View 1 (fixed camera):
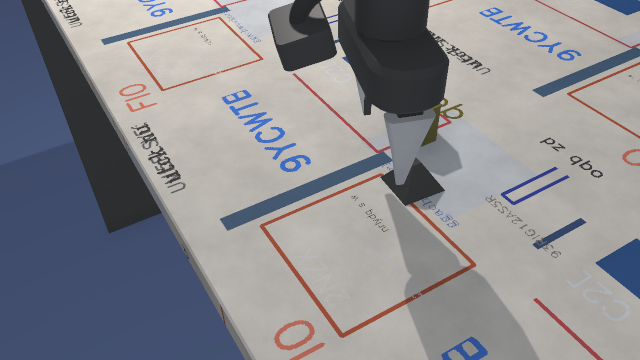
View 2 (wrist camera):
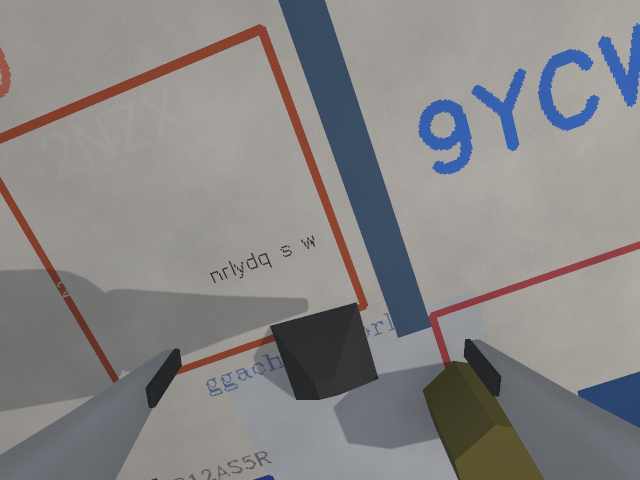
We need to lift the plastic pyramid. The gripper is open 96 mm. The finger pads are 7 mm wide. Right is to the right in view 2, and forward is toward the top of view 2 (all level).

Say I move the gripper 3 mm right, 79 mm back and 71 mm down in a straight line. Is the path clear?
No
